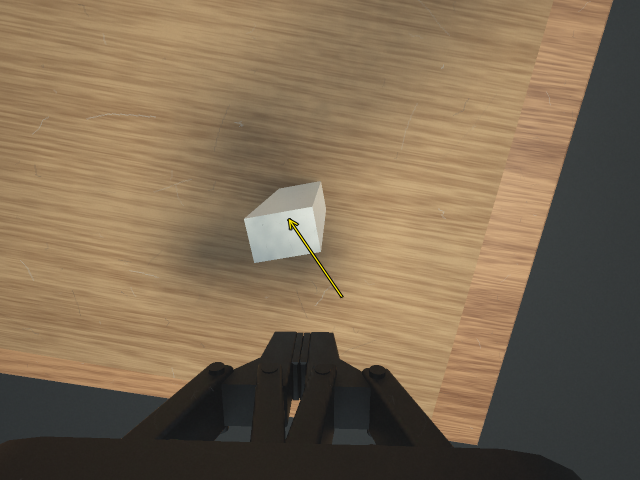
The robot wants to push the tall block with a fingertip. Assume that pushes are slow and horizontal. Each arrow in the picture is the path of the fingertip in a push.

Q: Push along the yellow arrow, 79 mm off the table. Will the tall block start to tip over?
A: Yes.

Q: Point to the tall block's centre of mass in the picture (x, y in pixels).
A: (295, 212)
